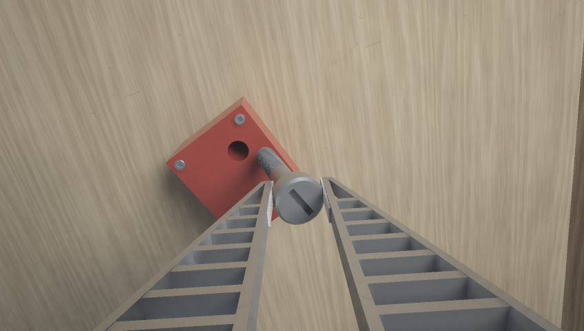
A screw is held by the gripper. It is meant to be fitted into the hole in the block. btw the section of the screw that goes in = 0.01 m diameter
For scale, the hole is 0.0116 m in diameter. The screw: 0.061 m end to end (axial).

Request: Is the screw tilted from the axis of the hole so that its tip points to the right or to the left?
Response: Left
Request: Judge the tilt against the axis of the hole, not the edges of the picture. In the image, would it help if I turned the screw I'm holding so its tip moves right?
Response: Yes
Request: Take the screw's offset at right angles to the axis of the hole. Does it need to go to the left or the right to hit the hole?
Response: left
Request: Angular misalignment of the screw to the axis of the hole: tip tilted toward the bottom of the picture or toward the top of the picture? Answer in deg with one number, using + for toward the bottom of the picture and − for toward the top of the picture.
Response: -1
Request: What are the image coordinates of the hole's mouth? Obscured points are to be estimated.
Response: (238, 151)
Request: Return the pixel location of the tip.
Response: (265, 155)
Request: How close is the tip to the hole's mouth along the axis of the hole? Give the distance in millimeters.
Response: Hard to tell when looking along the axis: roughly 4 to 23 mm. A look from the side would help.
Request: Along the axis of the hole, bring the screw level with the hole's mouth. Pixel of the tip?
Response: (264, 151)
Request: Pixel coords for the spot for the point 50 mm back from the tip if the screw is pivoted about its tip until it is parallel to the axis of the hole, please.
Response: (270, 190)
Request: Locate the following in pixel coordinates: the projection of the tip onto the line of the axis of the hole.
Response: (237, 154)
